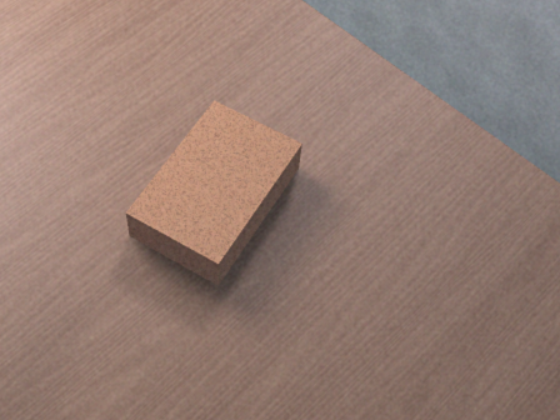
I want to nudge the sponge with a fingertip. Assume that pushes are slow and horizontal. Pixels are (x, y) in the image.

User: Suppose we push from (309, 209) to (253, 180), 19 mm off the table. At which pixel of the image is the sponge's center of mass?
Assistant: (216, 189)

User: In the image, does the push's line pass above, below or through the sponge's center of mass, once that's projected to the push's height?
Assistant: Above it

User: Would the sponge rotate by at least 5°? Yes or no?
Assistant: Yes
